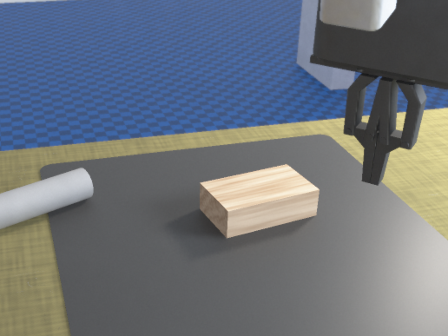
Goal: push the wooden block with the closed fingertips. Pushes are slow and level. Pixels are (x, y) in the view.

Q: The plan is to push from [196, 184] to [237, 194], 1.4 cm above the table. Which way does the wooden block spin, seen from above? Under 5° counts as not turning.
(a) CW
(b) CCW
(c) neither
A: b
